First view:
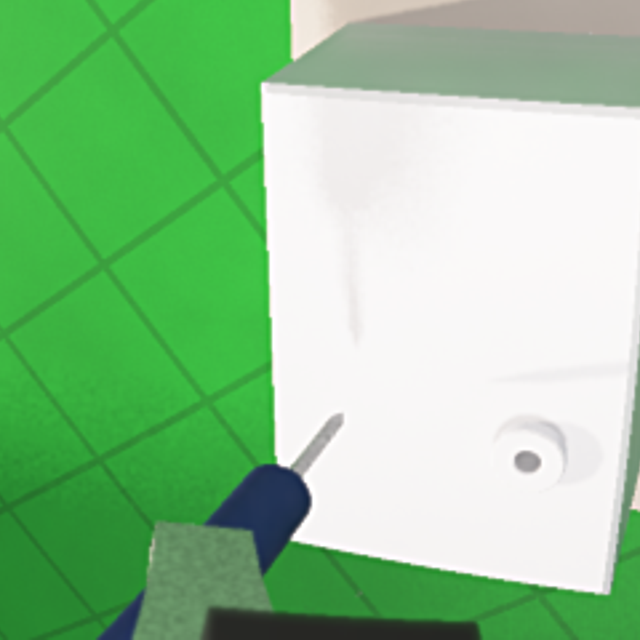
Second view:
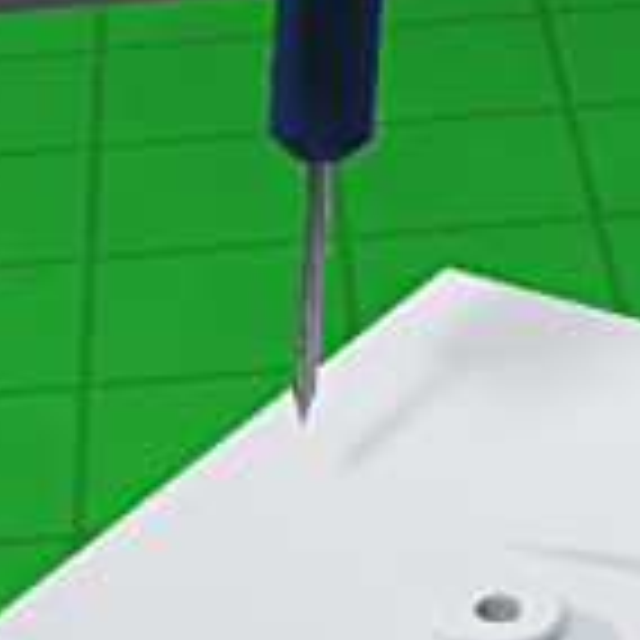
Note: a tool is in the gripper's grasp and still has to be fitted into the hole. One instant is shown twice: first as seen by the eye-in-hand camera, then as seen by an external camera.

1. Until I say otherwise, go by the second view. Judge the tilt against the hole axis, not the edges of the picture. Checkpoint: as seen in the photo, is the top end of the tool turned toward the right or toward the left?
right
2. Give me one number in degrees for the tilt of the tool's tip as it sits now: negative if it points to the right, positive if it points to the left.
+7°
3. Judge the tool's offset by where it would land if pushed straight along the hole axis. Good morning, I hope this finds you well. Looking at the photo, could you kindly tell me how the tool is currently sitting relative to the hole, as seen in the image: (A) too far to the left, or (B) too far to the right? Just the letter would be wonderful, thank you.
A
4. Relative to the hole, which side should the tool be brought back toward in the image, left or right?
Right
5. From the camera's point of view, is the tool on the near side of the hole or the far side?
The far side.
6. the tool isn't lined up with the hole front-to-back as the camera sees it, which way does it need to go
forward, toward the camera
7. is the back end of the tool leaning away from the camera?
yes
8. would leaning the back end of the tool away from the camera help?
no
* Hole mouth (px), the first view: (527, 463)
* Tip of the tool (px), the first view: (342, 412)
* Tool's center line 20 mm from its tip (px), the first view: (299, 468)
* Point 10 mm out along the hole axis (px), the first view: (513, 500)
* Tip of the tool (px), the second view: (302, 423)
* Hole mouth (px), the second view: (499, 607)
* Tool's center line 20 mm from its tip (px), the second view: (314, 225)
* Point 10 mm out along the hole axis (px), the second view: (496, 513)
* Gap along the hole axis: 6.6 mm
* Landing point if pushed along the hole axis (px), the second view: (307, 482)
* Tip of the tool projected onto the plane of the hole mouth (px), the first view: (357, 391)
